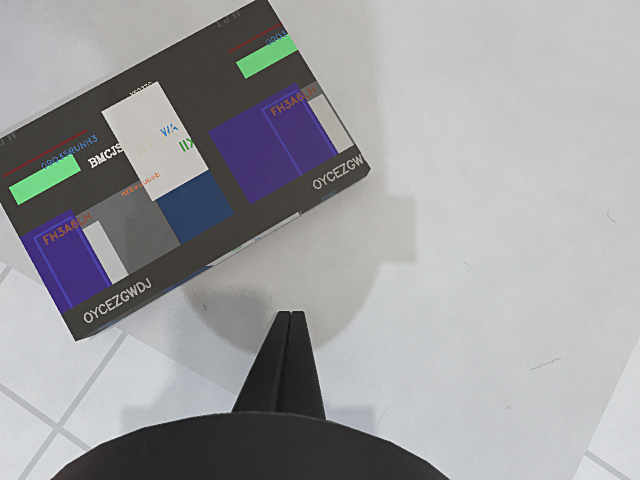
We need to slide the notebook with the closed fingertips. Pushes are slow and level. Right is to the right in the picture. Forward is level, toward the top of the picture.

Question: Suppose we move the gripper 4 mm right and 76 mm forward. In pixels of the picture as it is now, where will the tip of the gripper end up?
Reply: (303, 134)

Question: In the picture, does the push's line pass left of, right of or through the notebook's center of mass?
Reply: Right of it

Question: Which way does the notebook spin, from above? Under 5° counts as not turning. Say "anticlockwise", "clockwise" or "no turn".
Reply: anticlockwise
